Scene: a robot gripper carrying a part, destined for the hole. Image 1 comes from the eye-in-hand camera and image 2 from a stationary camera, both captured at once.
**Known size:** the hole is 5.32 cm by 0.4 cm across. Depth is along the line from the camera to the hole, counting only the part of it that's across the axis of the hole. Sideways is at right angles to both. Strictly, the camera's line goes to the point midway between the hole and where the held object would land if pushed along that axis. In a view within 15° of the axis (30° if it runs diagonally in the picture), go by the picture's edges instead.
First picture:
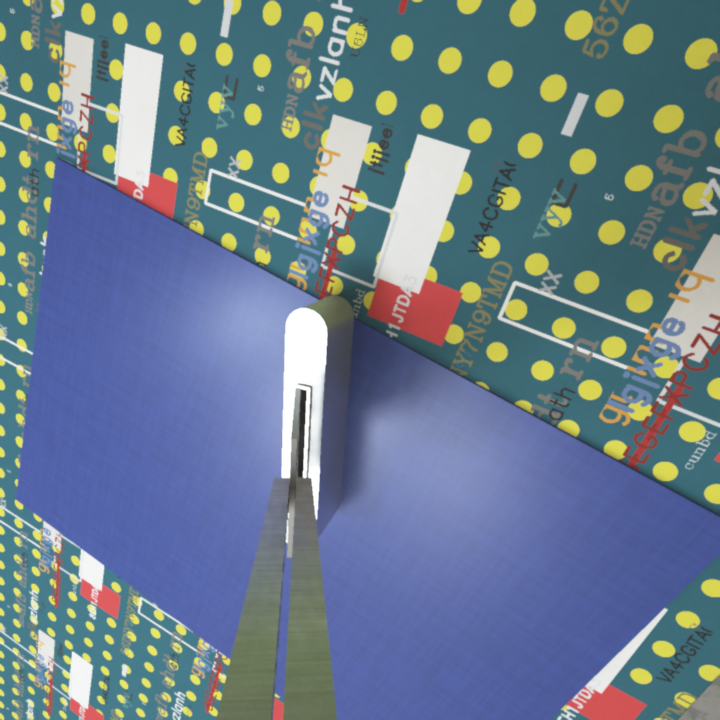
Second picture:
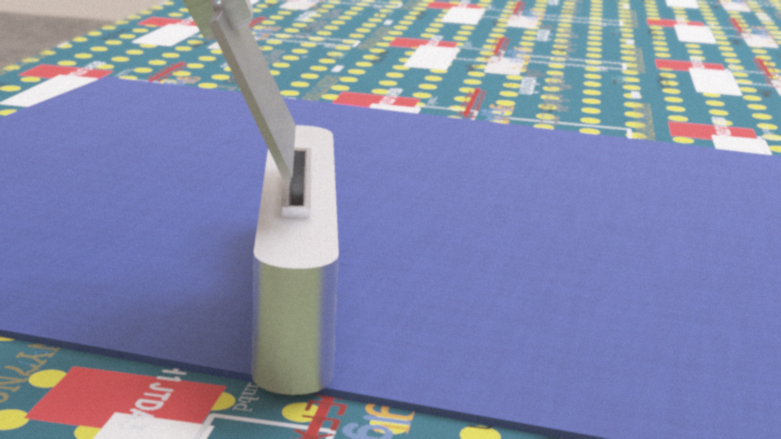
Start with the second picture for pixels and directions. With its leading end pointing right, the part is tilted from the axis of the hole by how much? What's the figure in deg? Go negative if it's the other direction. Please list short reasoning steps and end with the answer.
Leading end at [290, 151]
30 mm back along its center line: [243, 51]
If it were straight, that would be at [293, 42]
The difference has a component of 50.1 px left
At about 3.81 px/mm, that's 50.1 / 3.81 = 13.1 mm
Its rear end leans asin(13.1 / 30) = 26° that way, so its leading end points right
Final answer: 26
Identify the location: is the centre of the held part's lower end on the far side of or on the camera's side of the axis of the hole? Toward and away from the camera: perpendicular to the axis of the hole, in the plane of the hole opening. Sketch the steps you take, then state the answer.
The second picture: leading end at [290, 151], hole at [297, 174]
The first picture: leading end at [296, 440], hole at [300, 441]
Let g be the gap along the axis, d the offset away from the second picture's camera, and s the offset to the right in the second picture
s ≈ -2.0 mm
In the second picture it looks 6.2 mm out along the axis: 0.96 g + 0.29 d = 6.2
In the first picture it looks -1.9 mm across the axis (down is positive): 0.62 d - 0.79 s = -1.9
Solving: g = 8.2 mm, d = -5.6 mm
Final answer: Camera's side
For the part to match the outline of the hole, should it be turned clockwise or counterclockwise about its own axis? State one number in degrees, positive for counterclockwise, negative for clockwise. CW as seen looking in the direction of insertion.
0
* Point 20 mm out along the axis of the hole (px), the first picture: [278, 462]
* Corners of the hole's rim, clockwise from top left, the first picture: [298, 389], [306, 390], [301, 491], [294, 488]
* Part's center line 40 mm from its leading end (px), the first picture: [292, 495]
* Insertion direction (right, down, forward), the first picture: [0.35, -0.27, 0.90]
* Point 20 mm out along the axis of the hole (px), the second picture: [299, 105]
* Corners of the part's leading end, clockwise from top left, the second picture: [288, 129], [296, 126], [292, 177], [283, 181]
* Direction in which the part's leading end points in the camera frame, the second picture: [0.39, 0.86, 0.32]
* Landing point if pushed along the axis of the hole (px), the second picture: [289, 180]
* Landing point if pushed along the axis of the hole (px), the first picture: [304, 432]
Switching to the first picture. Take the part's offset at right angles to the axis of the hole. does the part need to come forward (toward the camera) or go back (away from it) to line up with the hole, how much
back, 5.7 mm
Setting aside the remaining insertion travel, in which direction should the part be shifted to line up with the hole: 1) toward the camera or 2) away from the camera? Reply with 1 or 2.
2
